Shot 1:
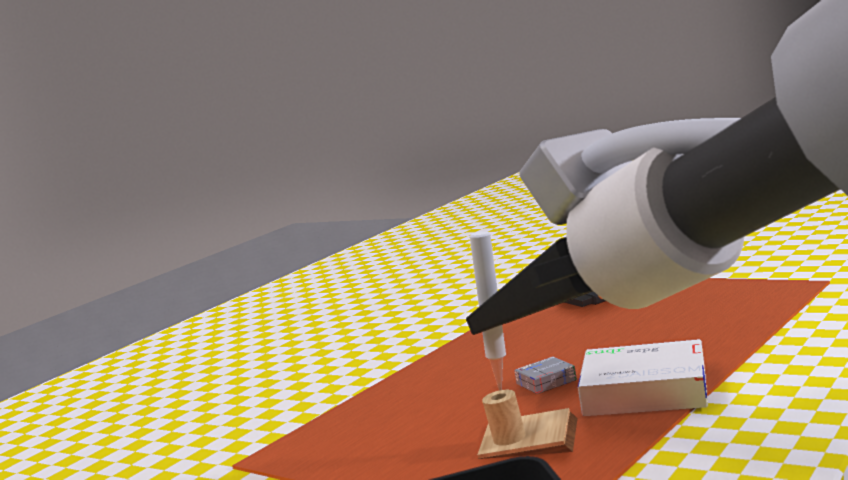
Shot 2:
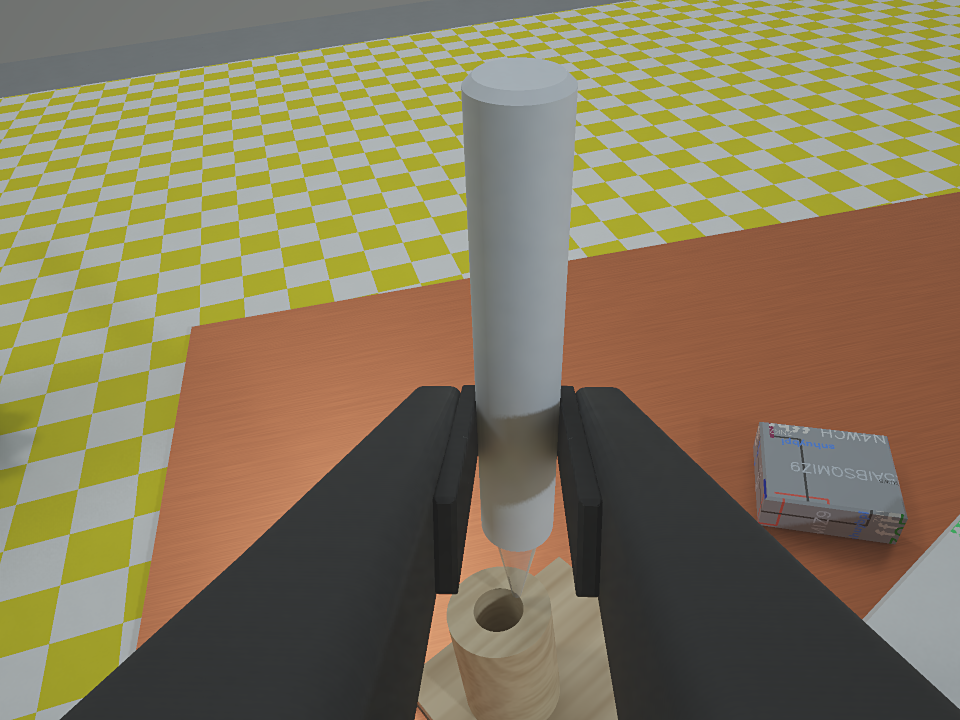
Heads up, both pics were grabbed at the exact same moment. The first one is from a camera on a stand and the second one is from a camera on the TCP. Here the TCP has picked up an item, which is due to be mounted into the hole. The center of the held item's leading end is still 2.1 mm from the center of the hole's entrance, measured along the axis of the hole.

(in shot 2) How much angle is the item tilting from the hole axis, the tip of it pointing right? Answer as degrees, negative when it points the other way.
-5
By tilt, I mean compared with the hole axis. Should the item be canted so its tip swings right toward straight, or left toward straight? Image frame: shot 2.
Right
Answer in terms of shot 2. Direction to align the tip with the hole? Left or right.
left
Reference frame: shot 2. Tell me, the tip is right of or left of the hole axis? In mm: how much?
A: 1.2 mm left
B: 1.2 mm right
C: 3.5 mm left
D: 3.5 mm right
D
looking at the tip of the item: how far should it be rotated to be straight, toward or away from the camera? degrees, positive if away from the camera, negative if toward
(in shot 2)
-5°
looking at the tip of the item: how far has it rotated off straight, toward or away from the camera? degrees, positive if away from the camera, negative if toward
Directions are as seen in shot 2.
+5°
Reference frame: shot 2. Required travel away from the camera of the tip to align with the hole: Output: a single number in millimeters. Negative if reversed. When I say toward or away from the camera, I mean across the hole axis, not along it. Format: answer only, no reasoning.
-0.9
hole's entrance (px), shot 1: [498, 396]
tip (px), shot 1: [500, 390]
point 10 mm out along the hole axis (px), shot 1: [493, 379]
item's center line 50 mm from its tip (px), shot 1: [488, 301]
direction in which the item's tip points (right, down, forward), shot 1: [0.14, 0.97, 0.19]
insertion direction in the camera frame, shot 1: [0.26, 0.95, 0.18]
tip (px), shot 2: [516, 593]
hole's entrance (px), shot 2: [498, 609]
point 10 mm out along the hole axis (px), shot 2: [491, 572]
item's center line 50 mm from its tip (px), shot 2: [517, 373]
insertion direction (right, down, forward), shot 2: [0.12, 0.81, 0.58]
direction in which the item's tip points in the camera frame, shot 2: [0.02, 0.77, 0.64]
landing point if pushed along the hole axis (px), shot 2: [517, 601]
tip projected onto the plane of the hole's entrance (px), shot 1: [501, 393]
